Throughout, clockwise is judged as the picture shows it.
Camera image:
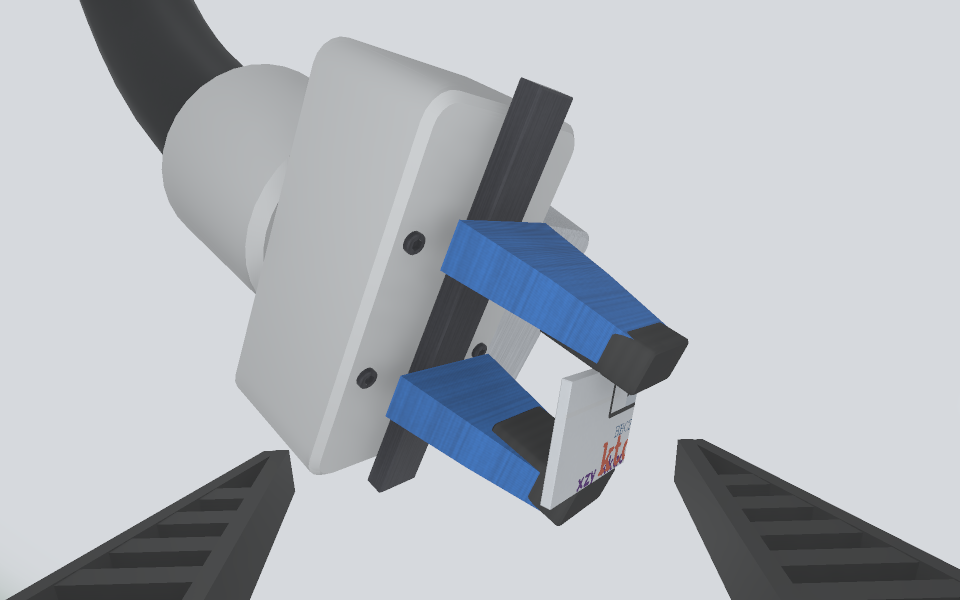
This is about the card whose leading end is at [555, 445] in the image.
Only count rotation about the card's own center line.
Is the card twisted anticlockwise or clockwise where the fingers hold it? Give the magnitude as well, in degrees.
18.0 deg anticlockwise
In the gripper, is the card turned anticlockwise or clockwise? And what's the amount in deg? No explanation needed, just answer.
18.0 deg anticlockwise
